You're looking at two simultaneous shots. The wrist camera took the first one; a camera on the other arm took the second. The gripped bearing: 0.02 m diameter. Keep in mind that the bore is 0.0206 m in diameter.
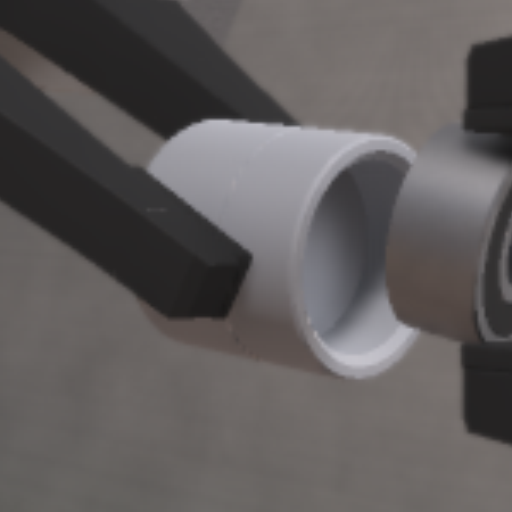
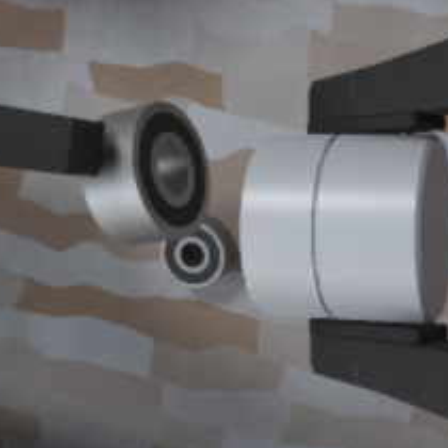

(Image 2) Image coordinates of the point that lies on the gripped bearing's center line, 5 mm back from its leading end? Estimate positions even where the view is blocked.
[145, 174]
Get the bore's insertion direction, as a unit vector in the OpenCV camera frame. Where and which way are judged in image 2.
[0.94, 0.01, -0.35]
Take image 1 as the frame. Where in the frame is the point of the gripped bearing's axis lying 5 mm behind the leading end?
[485, 237]
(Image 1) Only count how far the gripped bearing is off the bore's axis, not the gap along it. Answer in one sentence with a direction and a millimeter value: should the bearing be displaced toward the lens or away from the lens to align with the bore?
It should be displaced 8.2 mm away from the lens.
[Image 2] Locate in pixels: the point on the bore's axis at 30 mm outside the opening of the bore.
[90, 219]
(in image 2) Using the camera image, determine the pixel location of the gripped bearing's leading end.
[173, 169]
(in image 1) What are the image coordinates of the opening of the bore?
[373, 258]
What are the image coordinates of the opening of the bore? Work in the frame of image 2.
[272, 224]
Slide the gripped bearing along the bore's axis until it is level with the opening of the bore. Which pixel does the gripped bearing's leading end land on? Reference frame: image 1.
[330, 210]
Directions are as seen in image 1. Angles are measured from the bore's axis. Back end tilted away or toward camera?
away
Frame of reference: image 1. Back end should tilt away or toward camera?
toward
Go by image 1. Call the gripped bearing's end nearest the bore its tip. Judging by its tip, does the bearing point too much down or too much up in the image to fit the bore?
up
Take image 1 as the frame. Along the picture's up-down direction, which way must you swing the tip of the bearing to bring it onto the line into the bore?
Downward
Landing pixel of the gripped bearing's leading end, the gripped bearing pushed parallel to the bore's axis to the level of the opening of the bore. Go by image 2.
[260, 169]
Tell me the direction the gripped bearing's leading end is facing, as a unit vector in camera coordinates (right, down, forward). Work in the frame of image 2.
[0.88, -0.16, -0.45]
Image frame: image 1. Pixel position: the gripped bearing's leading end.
[438, 225]
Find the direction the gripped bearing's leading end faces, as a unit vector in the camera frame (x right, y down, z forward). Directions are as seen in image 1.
[-0.86, -0.21, 0.47]
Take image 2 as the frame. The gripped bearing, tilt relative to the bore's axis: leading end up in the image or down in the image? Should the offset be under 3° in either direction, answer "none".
up
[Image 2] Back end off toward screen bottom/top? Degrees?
Toward screen bottom, 10°
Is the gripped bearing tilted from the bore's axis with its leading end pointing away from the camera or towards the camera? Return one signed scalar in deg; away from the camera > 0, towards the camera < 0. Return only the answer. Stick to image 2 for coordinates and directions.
-7
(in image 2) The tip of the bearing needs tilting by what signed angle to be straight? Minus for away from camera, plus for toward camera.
-7°
